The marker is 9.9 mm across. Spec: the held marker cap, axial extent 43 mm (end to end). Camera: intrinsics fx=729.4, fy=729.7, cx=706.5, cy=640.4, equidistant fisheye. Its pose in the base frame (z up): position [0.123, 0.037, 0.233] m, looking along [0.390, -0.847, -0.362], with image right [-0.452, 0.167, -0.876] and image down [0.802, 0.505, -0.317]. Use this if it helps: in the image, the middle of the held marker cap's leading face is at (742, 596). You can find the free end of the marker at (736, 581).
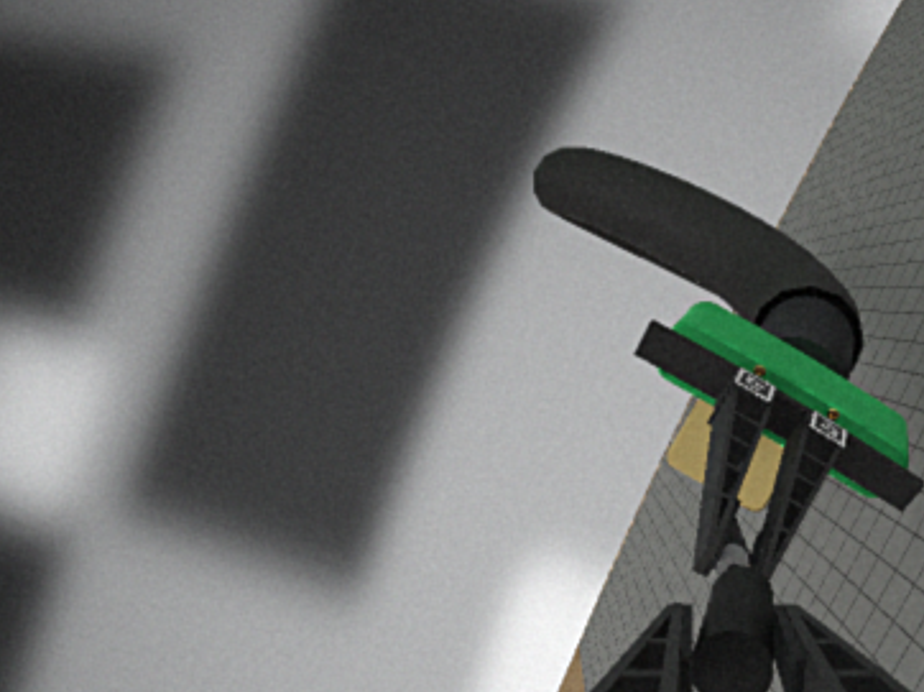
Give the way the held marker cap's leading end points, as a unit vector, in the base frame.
[0.06, -0.95, -0.31]
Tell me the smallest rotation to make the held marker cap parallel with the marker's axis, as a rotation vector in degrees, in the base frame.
[-4, -2, 4]
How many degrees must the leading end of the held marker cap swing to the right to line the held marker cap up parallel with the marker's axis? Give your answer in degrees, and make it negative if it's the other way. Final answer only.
-5.6
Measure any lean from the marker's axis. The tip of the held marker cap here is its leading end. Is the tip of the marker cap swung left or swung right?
It's swung right.
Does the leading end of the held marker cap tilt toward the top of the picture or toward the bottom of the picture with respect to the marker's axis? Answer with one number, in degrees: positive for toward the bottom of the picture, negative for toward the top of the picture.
-2.1
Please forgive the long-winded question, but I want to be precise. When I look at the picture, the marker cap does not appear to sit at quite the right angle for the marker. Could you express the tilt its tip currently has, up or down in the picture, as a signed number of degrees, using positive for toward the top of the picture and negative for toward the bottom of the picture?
+2.1°
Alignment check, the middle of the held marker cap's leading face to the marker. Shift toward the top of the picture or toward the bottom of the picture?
Down
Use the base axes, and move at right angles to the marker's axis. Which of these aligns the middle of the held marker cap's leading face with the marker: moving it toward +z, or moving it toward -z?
-z
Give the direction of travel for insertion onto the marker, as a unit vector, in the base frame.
[0.13, -0.96, -0.24]
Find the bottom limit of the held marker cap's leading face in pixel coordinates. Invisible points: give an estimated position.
(741, 626)
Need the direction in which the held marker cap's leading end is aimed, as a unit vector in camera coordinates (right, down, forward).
[0.09, -0.34, 0.94]
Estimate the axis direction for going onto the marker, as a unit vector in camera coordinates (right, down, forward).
[-0.01, -0.30, 0.95]
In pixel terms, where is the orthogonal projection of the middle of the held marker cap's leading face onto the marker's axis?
(742, 608)
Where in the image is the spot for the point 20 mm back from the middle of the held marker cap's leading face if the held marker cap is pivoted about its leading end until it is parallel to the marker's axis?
(748, 621)
